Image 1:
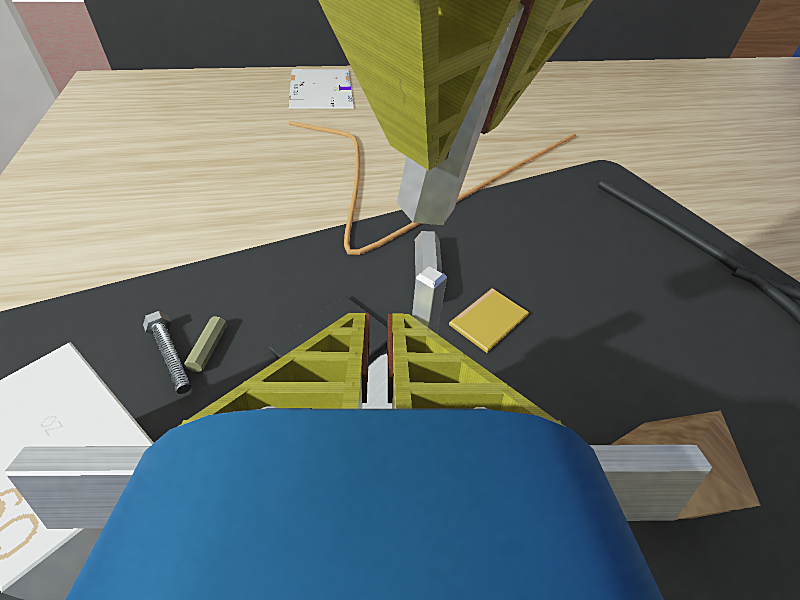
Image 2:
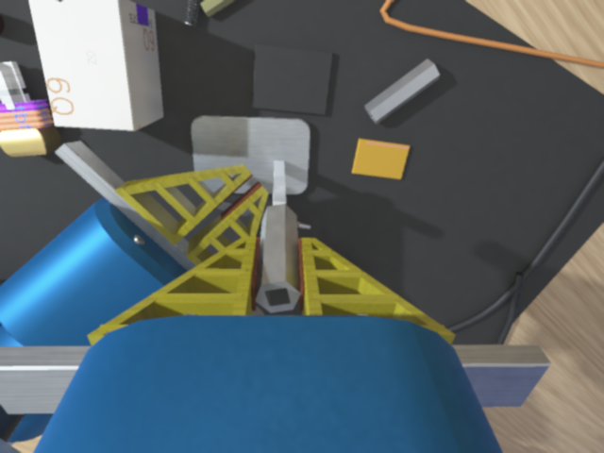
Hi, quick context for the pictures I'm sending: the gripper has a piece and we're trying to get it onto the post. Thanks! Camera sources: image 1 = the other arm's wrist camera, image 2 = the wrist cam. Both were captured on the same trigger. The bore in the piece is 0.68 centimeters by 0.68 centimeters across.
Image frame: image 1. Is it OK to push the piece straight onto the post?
Not yet. Swing the piece's back end 8° to the left and 6° further from the camera, pivoting on its leading end. Roll it 13° clockwise, as seen from its back end. Shift the piece 4 mm to the right and 2 mm nearer to the camera. Then guide it straight on.
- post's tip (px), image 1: (431, 274)
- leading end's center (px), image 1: (425, 206)
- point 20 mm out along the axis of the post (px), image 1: (440, 212)
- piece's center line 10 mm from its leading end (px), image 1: (434, 172)
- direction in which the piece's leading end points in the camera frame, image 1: [-0.18, 0.59, 0.79]
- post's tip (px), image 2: (279, 209)
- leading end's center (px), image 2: (279, 217)
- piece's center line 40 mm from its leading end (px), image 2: (278, 287)
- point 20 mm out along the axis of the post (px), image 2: (279, 227)
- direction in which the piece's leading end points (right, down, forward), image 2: [-0.04, -0.56, 0.83]
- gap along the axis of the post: 20 mm
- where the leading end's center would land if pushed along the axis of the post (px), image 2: (279, 200)
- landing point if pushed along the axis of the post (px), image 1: (419, 267)

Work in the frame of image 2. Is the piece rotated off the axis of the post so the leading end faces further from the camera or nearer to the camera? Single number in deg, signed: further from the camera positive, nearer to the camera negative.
-9

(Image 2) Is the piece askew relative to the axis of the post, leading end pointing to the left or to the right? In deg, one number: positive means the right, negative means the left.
1
